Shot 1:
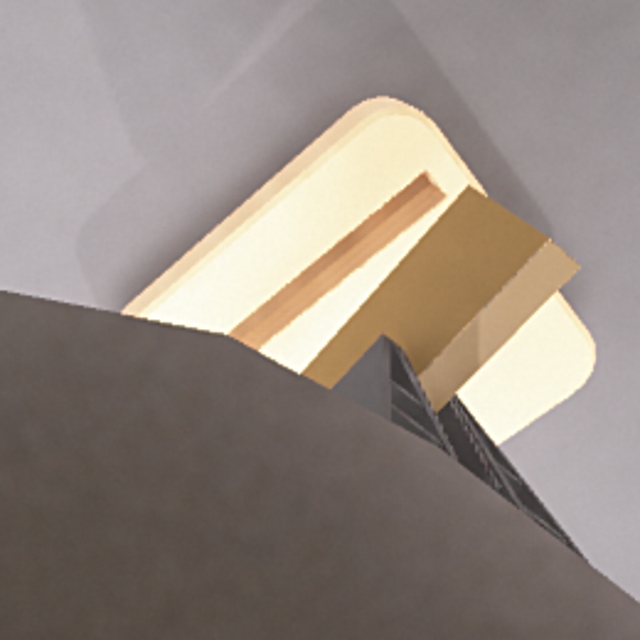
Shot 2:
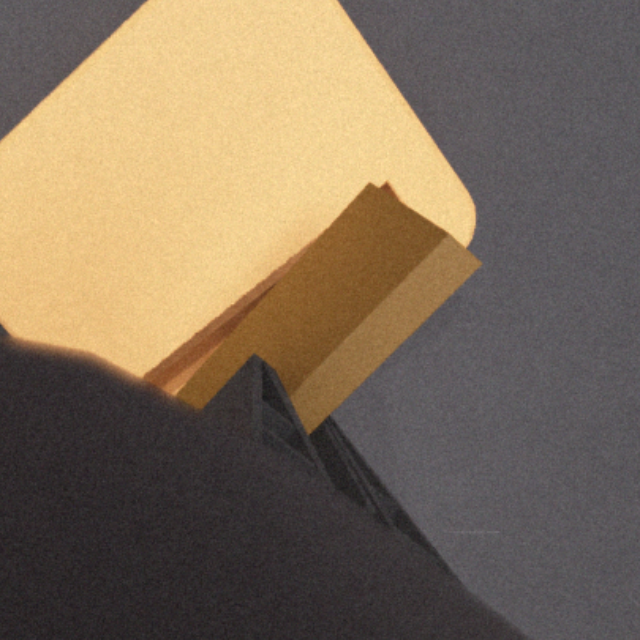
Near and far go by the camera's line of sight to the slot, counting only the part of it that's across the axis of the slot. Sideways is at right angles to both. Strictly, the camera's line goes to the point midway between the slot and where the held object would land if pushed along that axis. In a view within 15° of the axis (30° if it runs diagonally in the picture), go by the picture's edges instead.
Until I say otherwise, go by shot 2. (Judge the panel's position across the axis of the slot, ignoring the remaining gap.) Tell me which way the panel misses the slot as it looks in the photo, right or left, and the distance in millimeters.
Left, 5.2 millimeters
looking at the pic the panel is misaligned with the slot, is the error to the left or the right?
to the left
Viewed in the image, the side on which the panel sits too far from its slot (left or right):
Left
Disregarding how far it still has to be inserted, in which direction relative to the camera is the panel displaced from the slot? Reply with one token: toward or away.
toward
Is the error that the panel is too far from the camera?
No
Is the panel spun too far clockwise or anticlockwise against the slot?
anticlockwise
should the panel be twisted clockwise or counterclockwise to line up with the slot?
clockwise
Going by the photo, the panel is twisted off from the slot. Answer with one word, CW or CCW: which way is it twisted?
CCW
